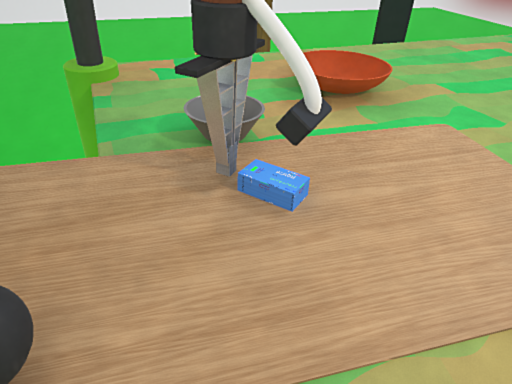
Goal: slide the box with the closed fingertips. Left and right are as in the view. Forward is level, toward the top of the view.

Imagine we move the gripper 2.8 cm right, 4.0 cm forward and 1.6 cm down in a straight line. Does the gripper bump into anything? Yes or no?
Yes
